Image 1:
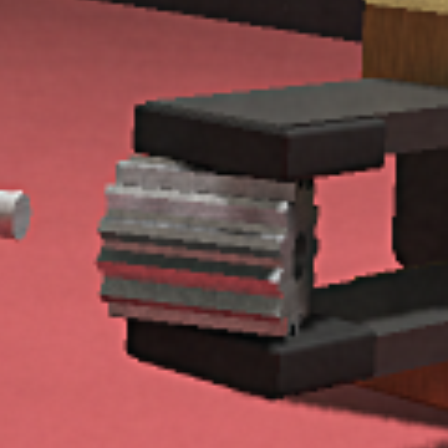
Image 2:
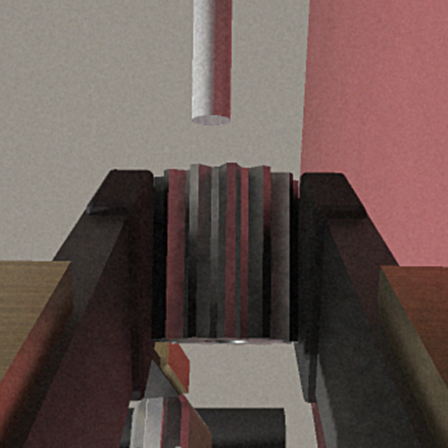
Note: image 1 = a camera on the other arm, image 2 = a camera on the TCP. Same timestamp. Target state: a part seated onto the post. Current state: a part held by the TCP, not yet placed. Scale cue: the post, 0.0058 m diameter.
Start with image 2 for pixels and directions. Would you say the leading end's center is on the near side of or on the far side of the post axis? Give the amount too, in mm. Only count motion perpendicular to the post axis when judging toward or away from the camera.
7.2 mm to the near side

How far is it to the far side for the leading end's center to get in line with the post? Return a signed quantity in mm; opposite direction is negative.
7.2

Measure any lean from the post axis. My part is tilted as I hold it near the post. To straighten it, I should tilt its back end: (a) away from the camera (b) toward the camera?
a

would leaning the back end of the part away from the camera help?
yes

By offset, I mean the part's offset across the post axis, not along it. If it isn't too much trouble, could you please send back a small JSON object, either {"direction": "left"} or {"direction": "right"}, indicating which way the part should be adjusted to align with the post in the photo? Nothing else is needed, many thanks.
{"direction": "left"}

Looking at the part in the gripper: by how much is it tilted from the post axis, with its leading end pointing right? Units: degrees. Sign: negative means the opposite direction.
-0.1

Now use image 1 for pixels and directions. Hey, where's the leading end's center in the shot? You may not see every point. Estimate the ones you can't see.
[122, 235]

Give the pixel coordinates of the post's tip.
[21, 216]

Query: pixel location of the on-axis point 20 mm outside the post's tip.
[173, 234]

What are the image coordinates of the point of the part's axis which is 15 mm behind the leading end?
[239, 248]

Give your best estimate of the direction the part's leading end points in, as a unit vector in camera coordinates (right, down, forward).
[-0.92, -0.07, 0.39]

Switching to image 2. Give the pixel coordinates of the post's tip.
[211, 120]

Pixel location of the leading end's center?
[226, 181]

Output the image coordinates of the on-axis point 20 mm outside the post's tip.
[209, 252]

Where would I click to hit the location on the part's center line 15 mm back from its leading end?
[225, 287]

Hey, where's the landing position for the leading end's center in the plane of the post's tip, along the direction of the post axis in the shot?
[227, 106]

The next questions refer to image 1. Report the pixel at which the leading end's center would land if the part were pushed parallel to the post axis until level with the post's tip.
[43, 226]

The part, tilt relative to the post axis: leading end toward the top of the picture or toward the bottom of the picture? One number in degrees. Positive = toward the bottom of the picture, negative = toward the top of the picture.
0.4

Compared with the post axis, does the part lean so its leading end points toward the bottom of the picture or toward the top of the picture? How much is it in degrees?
0.4° down
